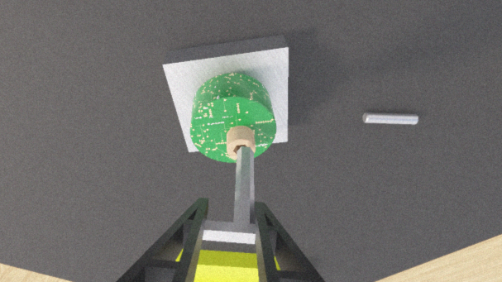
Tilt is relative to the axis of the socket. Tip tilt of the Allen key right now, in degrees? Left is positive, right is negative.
-5°

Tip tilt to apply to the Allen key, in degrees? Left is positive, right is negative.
+5°

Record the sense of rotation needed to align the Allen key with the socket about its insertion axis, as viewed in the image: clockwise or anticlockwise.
anticlockwise

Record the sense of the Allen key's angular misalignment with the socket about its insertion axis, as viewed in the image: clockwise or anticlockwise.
clockwise

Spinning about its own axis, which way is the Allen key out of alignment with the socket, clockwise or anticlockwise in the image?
It's out clockwise.

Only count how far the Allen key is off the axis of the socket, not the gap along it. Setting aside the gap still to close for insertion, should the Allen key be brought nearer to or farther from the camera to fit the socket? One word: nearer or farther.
farther

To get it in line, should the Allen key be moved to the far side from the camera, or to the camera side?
To the far side from the camera, 3.9 mm.

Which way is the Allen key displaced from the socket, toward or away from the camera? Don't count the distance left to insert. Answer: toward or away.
toward

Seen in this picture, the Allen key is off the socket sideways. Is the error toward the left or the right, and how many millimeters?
Toward the right, 2.1 mm

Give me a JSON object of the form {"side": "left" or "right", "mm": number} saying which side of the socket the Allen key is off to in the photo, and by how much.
{"side": "right", "mm": 2.1}
